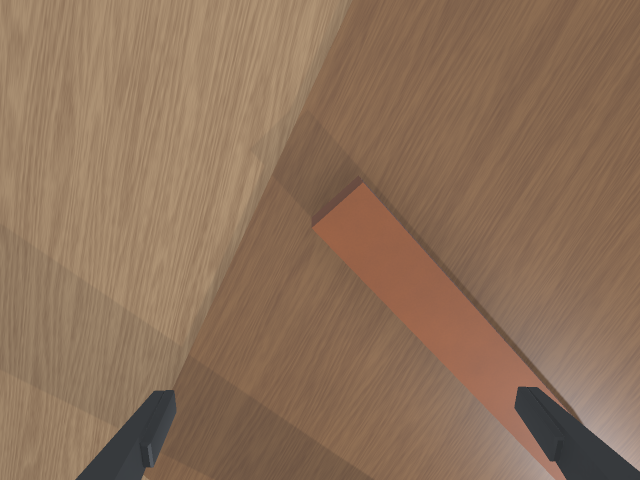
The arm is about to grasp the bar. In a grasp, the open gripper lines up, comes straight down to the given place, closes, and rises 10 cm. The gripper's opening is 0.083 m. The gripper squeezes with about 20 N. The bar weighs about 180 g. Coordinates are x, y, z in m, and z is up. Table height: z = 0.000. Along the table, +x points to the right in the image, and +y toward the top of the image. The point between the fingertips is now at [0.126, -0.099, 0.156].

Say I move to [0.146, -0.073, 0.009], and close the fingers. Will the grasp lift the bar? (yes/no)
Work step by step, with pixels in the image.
Open fingertips: [284, 182] and [434, 182]
Their height above the table: 0.009 m
Way in: clear.
The fingers overlap it by 0.012 m from their tips.
They meet a corner or a slope.
That's too steep for friction to hold.
Answer: no

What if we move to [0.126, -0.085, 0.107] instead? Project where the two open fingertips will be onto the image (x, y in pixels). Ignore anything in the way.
[213, 269] and [455, 269]

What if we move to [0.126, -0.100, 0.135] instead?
[197, 353] and [481, 351]

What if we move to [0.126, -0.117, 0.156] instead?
[183, 460] and [505, 455]

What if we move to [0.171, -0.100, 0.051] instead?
[334, 253] and [507, 253]
